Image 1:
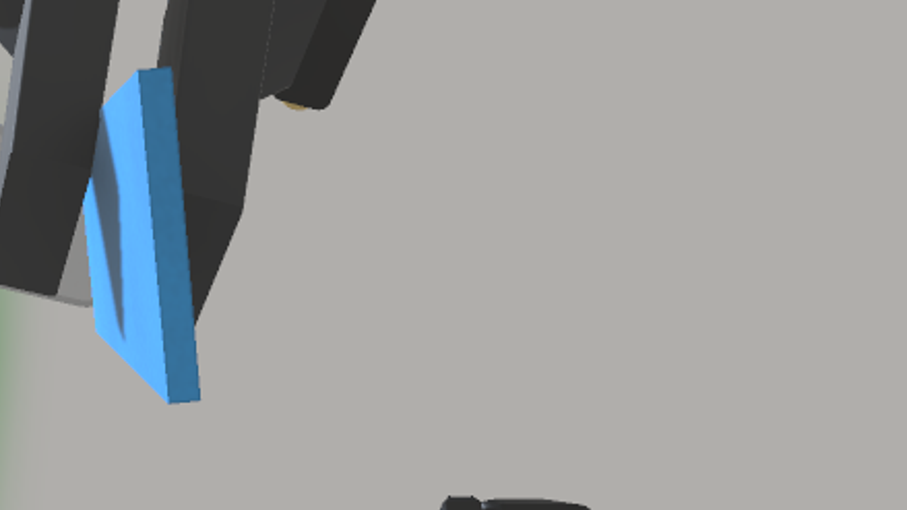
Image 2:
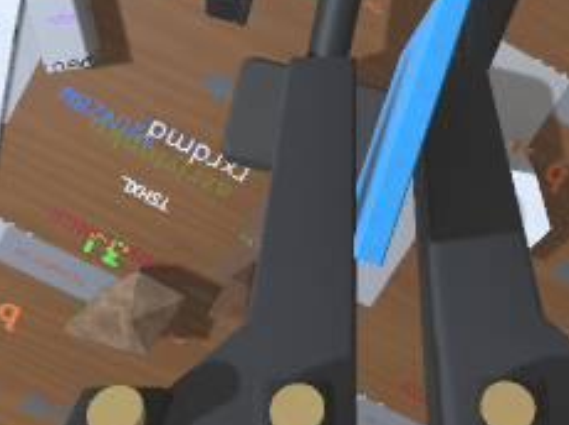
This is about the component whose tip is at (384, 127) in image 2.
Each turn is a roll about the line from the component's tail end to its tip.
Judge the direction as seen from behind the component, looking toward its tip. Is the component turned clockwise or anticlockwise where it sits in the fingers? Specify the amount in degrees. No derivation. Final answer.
Clockwise, 19 deg

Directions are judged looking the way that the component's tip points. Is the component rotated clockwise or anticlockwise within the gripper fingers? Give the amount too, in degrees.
Clockwise, 19 deg
